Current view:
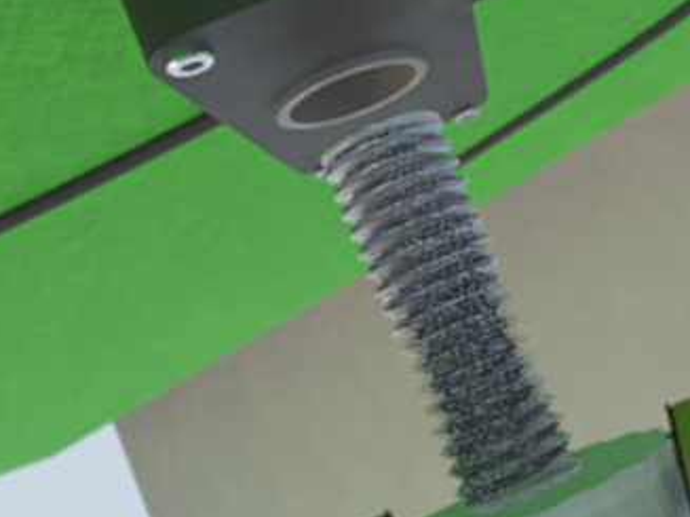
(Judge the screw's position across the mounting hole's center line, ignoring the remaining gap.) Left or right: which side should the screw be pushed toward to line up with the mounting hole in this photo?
left

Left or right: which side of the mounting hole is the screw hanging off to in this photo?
right

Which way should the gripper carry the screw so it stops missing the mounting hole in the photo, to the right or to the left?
It should carry it to the left.

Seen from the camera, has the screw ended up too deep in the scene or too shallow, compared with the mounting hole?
Too shallow

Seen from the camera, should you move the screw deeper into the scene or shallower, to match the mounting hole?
Deeper
